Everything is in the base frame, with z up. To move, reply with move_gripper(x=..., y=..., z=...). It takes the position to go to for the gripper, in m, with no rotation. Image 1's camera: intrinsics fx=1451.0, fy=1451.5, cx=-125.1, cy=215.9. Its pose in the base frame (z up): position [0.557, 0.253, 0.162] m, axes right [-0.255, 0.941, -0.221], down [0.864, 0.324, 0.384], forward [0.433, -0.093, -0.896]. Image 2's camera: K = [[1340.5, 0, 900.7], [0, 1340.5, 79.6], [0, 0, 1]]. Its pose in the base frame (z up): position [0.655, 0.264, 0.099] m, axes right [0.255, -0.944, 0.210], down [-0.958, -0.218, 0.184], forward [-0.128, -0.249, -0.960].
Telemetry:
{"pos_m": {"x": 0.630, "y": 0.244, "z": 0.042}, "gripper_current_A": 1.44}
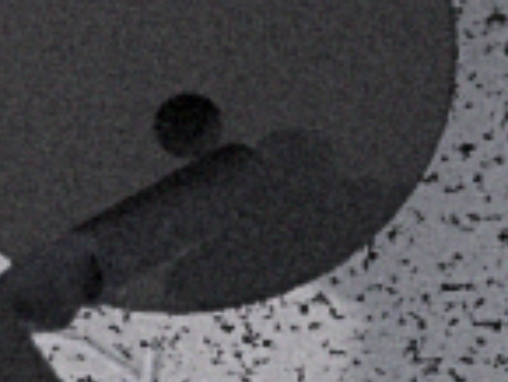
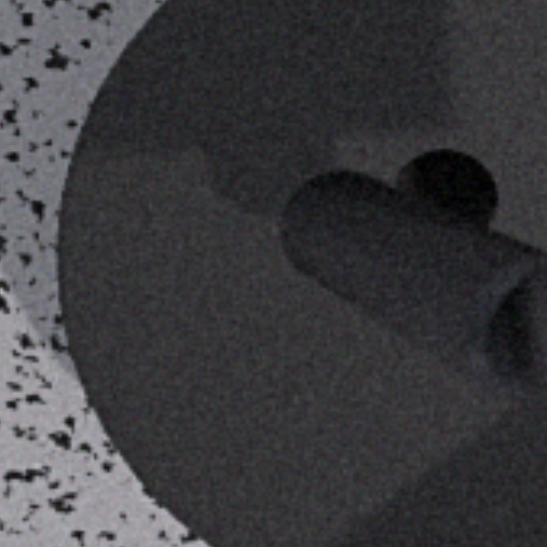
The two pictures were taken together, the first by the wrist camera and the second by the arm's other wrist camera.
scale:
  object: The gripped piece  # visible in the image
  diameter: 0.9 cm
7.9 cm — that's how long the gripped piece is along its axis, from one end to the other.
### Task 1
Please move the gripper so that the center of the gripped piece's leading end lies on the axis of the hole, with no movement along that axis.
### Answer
move_gripper(x=0.630, y=0.237, z=0.042)
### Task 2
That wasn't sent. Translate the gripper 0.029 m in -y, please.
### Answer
move_gripper(x=0.630, y=0.215, z=0.042)
